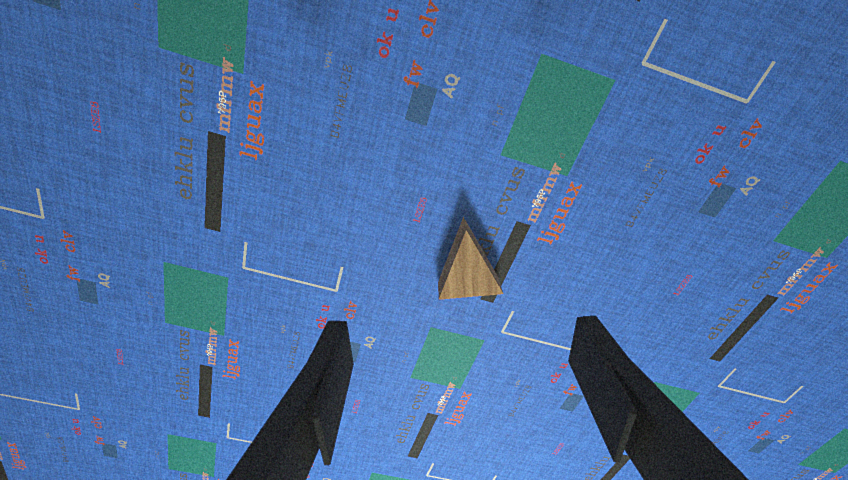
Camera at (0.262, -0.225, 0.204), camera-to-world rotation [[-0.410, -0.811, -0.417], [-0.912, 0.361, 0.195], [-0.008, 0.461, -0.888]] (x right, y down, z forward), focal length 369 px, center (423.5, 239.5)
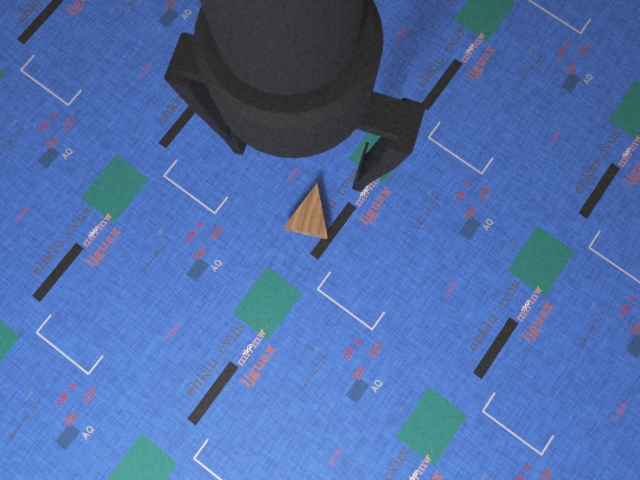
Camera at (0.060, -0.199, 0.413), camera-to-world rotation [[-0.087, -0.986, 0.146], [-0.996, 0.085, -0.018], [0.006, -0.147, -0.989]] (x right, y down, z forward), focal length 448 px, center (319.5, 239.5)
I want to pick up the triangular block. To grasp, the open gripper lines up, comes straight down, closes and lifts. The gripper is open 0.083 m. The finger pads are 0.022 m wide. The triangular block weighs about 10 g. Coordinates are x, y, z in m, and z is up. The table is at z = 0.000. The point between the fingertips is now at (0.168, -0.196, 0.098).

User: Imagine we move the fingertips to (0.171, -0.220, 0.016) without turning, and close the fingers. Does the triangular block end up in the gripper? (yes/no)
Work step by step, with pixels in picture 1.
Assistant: Open fingertips: (410, 221) and (559, 218)
Their height above the table: 0.016 m
Way in: clear.
The fingers overlap it by 0.003 m from their tips.
Width at the pads: 0.003 m
Once gripped, the pads press on it about 25° from head-on.
Weight: about 10 g
Center of mass: (467, 267), 0.027 m horizontally from the middle of where it's gripped
The pads can hold that.
Answer: yes
